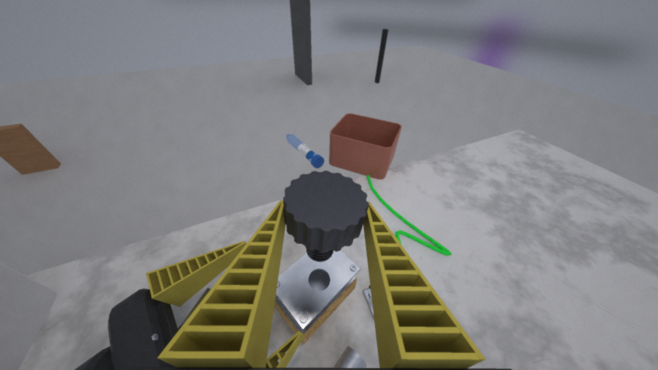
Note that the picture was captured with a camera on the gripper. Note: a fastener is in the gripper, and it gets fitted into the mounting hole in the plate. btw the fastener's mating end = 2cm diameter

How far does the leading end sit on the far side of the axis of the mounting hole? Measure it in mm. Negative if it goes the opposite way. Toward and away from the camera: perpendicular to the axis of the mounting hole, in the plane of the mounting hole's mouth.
-4

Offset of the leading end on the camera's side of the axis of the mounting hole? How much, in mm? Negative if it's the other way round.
4

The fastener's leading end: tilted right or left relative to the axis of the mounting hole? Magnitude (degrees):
2 degrees right

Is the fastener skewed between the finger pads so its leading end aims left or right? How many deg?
5 degrees left

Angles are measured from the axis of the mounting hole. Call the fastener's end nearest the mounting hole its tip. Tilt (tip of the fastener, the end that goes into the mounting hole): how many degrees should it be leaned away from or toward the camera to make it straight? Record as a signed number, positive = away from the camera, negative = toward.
6°

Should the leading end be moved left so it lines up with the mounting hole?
No

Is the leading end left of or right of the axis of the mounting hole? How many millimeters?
4 mm left
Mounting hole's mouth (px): (319, 279)
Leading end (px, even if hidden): (319, 250)
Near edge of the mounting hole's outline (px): (317, 290)
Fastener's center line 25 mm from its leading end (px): (322, 228)
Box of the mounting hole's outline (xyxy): [308, 268, 330, 290]
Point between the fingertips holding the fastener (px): (324, 208)
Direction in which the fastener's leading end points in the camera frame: [-0.09, 0.75, 0.66]
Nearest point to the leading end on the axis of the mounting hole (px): (326, 246)
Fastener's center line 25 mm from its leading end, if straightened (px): (322, 232)
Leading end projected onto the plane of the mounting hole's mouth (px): (314, 282)
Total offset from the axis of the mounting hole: 6 mm
